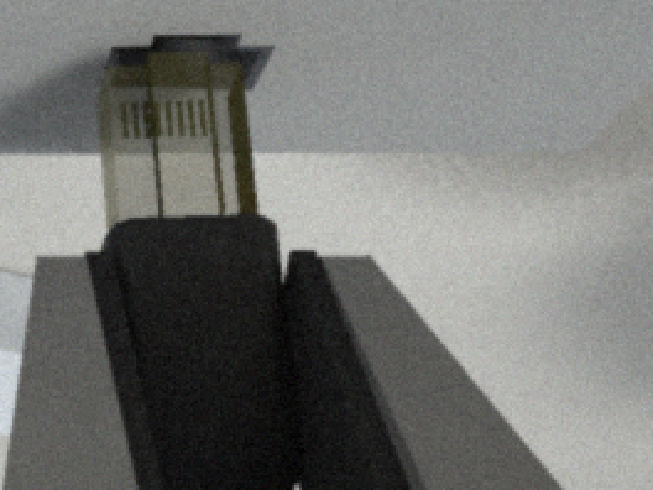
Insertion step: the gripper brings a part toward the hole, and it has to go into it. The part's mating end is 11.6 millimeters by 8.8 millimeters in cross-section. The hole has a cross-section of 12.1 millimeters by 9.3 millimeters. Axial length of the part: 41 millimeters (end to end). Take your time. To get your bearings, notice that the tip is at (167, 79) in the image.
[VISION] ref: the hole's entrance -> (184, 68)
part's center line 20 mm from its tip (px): (188, 295)
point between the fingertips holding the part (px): (190, 318)
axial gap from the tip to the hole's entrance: 2 mm
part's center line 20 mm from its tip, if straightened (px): (180, 297)
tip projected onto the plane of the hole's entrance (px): (166, 62)
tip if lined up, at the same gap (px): (185, 85)
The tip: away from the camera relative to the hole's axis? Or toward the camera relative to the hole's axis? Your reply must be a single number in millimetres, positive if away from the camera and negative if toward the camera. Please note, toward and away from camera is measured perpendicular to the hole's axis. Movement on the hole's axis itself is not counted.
-2
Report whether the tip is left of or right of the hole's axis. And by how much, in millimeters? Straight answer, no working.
1 mm left
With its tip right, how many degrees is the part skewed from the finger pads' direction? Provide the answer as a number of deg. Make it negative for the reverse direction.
-2
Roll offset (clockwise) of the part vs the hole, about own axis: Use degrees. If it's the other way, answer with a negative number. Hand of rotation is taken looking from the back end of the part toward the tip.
0
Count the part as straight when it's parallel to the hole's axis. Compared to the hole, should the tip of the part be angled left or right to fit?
Right.
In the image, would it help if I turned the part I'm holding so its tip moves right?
Yes
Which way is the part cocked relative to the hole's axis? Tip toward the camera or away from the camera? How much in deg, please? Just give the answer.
1° away
